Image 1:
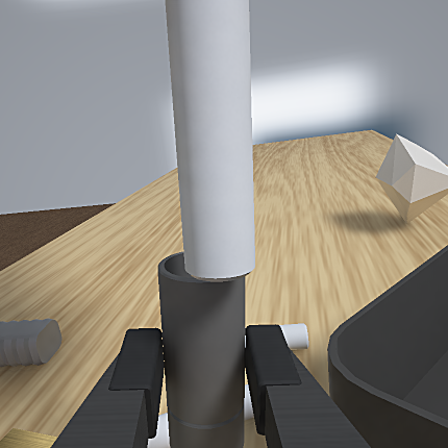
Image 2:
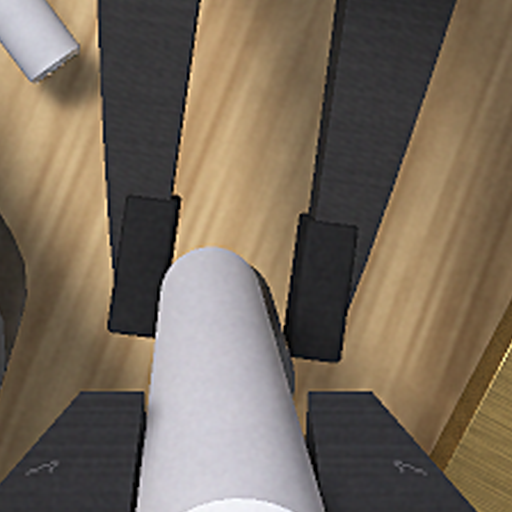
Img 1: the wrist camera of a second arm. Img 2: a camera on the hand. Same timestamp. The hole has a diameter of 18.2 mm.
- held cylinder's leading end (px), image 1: (220, 271)
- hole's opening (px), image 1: (201, 263)
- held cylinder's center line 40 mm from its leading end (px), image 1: (210, 63)
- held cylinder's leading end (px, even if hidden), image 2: (210, 294)
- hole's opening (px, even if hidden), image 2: (224, 381)
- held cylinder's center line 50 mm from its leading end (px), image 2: (221, 420)
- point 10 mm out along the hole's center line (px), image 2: (224, 401)
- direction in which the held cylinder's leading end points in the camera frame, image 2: [-0.04, -0.03, 1.00]
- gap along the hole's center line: 3.1 mm
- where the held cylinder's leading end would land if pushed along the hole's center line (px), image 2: (210, 290)
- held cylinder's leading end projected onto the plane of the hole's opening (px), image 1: (220, 284)
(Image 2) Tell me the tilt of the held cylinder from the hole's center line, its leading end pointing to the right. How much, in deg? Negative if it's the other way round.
-1
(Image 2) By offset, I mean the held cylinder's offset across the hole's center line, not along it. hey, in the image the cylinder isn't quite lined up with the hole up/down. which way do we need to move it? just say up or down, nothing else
down
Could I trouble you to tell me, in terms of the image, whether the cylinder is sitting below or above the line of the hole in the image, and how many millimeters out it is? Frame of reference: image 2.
Above, 13.5 mm
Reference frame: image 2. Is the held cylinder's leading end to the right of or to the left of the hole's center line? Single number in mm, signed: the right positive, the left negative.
-2.0
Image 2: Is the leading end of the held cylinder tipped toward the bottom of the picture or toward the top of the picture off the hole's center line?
up
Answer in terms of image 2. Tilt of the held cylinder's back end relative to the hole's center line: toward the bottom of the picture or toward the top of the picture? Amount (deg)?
down, 3°
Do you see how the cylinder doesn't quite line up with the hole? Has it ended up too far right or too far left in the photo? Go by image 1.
It's ended up too far right.
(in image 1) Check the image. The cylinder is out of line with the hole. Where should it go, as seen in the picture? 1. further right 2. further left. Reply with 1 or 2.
2
